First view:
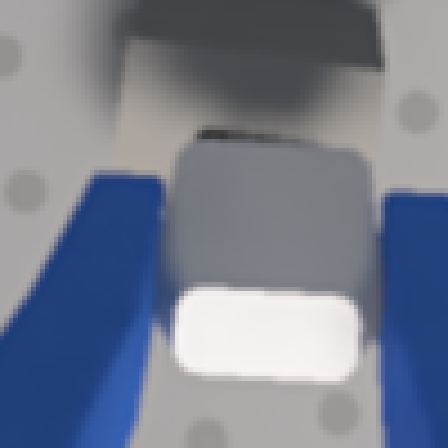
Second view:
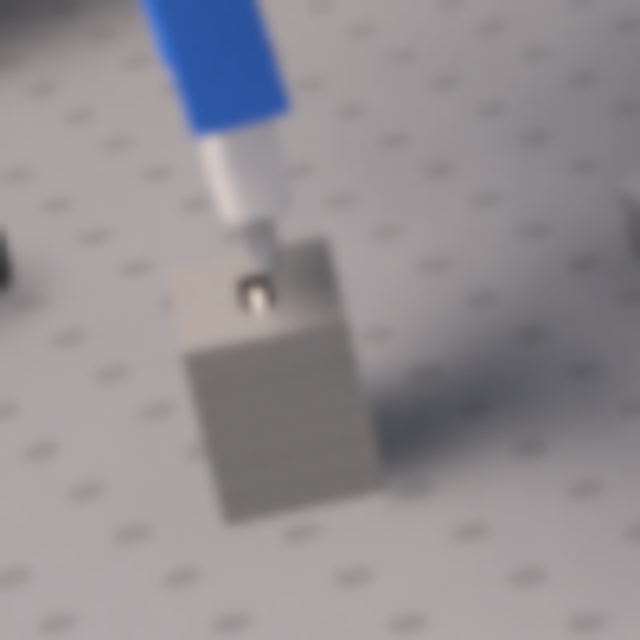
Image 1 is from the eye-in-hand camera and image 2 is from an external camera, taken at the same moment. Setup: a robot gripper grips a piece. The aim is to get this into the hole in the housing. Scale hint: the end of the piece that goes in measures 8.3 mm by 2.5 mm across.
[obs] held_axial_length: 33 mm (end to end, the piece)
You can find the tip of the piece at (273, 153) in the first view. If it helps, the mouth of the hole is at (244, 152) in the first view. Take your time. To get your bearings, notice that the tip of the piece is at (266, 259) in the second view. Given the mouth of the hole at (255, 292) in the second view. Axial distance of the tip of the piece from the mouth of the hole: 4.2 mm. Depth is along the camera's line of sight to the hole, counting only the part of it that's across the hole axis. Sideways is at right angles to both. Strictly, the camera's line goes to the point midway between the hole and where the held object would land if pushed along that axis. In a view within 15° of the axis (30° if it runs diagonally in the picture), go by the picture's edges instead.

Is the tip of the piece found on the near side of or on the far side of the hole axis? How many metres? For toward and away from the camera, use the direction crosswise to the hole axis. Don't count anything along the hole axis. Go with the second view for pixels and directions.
0.002 m to the near side
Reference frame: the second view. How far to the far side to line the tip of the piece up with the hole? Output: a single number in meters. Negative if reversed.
0.002
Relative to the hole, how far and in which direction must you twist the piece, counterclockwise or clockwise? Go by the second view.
Twist it 4° clockwise.
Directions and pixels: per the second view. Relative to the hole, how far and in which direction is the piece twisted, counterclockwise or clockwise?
It's twisted 4° counterclockwise.
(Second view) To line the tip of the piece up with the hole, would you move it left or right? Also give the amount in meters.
0.002 m left
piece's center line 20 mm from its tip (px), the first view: (269, 254)
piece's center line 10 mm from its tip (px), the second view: (244, 165)
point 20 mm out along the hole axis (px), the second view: (210, 104)
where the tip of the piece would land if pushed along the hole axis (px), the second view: (275, 298)
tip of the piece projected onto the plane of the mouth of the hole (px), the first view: (274, 135)
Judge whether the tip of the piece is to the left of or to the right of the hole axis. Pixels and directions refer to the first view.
right
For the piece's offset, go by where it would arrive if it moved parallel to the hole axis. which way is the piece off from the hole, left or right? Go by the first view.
right
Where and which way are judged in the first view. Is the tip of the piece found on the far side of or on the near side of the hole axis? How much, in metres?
0.002 m to the near side
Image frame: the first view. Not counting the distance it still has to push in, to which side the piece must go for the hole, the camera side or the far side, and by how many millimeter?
To the far side, 2 mm.
